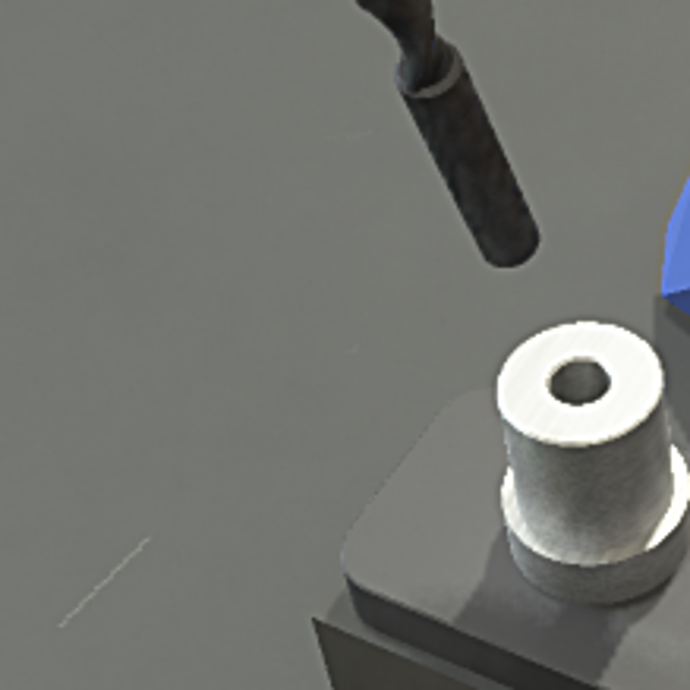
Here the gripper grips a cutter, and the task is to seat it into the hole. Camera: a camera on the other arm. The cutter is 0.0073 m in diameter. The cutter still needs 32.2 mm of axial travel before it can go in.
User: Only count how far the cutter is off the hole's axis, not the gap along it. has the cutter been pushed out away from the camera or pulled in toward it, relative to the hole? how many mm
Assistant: pulled in toward the camera, 7.4 mm

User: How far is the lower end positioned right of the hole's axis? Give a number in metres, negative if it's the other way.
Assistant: -0.0059

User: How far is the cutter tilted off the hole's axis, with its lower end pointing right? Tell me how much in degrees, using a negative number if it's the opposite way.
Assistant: 8.5

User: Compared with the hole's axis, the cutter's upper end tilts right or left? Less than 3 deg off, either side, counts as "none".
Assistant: Left

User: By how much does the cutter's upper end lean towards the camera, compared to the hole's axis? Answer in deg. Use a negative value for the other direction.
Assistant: 16.0

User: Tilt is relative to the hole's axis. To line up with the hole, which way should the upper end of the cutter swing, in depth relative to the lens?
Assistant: Away from the lens
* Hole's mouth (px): [579, 380]
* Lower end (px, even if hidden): [511, 244]
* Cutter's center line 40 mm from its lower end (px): [418, 49]
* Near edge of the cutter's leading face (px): [515, 265]
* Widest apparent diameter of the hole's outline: 63 px
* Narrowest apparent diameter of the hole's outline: 45 px
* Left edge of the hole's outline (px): [548, 385]
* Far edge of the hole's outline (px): [576, 358]
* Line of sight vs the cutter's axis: 33.2 deg
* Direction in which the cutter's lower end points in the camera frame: [0.22, 0.55, 0.81]
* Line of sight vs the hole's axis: 43.8 deg
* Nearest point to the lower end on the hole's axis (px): [553, 196]
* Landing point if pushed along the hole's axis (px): [541, 428]
